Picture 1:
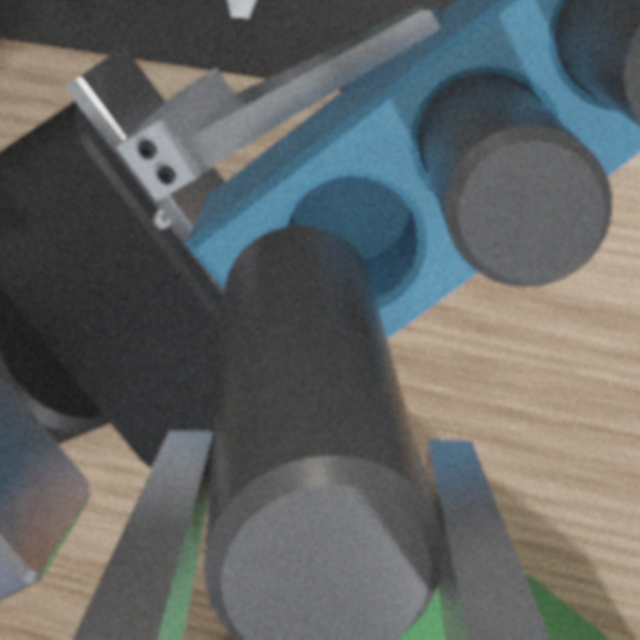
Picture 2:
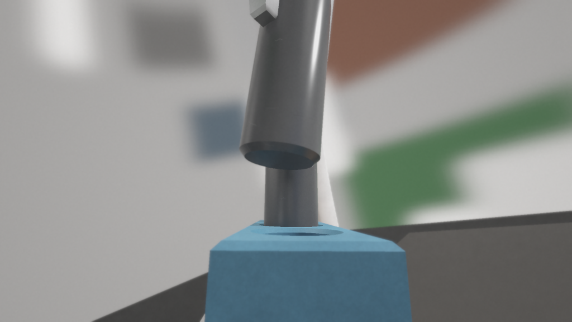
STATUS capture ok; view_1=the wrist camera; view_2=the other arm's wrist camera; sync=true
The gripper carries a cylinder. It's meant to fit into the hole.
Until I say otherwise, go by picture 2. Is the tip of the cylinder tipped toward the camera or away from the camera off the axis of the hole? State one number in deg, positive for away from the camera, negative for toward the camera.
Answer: -3
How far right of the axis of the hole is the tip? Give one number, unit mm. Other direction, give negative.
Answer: -6.1
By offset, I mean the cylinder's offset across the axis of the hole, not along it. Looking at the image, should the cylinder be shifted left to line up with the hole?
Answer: No
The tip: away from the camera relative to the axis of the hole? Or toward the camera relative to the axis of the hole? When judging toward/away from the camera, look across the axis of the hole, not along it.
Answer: toward
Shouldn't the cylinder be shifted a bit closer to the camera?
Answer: No
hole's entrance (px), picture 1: (351, 243)
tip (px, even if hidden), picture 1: (297, 289)
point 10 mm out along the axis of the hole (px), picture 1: (352, 262)
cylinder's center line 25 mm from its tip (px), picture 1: (305, 365)
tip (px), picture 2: (279, 161)
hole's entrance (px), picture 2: (296, 231)
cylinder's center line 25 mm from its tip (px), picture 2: (286, 94)
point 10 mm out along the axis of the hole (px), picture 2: (296, 201)
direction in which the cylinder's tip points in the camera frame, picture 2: [-0.11, 0.96, -0.26]
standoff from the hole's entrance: 22.8 mm
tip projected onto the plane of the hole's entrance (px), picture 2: (277, 233)
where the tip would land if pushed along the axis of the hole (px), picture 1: (302, 242)
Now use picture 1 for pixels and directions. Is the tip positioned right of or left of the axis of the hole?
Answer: left
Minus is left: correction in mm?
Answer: 10.3 mm
